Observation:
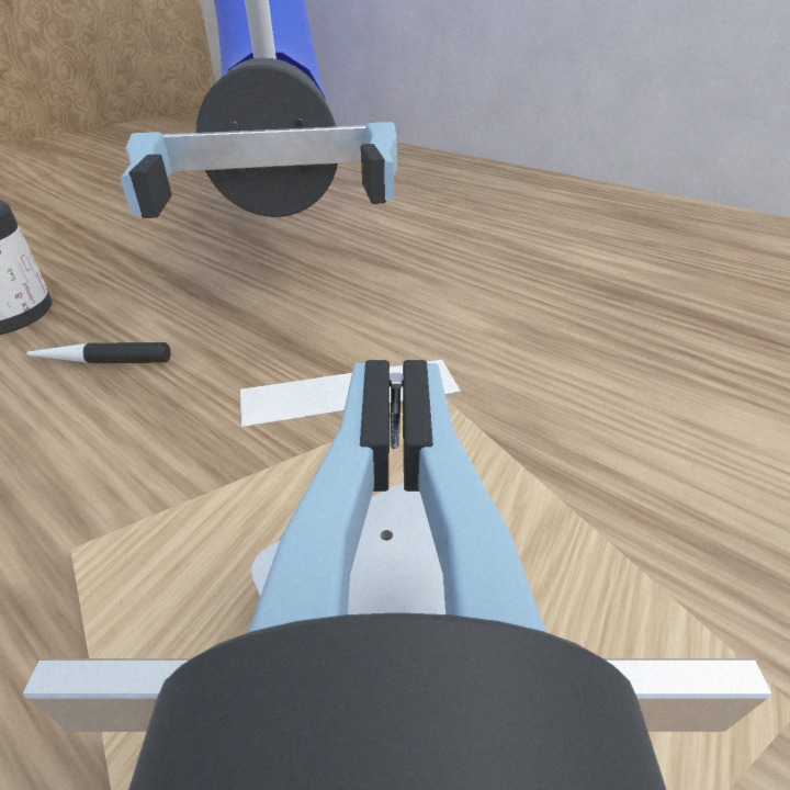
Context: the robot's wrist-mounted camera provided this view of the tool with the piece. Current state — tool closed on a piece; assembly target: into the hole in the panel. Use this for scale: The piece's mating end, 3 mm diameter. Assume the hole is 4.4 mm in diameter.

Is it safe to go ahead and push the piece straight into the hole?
Not yet. Move the piece 2.8 mm left and 7.1 mm closer to the camera. Then guide it straight in.
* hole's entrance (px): (386, 535)
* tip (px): (394, 446)
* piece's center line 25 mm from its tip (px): (396, 382)
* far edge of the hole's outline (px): (386, 529)
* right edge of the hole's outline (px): (393, 535)
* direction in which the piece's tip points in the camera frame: [-0.02, 0.77, 0.64]
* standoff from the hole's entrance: 34.8 mm
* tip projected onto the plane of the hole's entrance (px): (394, 518)
